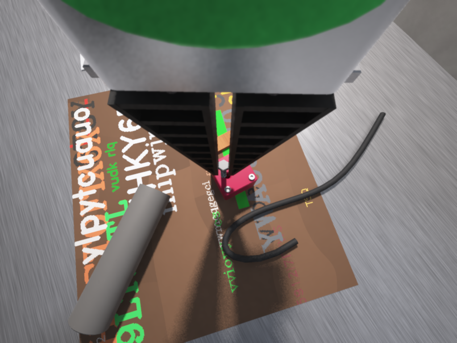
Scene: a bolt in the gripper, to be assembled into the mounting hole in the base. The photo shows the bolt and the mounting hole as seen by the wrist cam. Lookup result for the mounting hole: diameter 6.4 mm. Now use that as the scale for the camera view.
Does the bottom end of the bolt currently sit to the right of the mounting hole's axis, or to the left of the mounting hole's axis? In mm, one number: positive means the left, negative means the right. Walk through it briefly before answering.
Tip at (223, 175), mounting hole at (227, 175)
Gap along the axis ≈ 0.1 mm
Pushed straight in, it lands at (223, 175)
Its miss has a component of 4.1 px to the left
Scale that way ≈ 0.94 px/mm
Offset = 4.1 / 0.94 = 4.4 mm
Answer: +4.4
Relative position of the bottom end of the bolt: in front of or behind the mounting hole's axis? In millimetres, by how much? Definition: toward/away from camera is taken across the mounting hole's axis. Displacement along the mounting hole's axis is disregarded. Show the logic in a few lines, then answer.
Tip at (223, 175), mounting hole at (227, 175)
Gap along the axis ≈ 0.1 mm
Pushed straight in, it lands at (223, 175)
Its miss has a component of 0.1 px away from the viewer
Scale that way ≈ 0.9 px/mm
Offset = 0.1 / 0.9 = 0.1 mm
Answer: 0.1 mm behind
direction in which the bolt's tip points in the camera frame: [-0.02, 0.30, 0.95]
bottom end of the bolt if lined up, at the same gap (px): (227, 175)
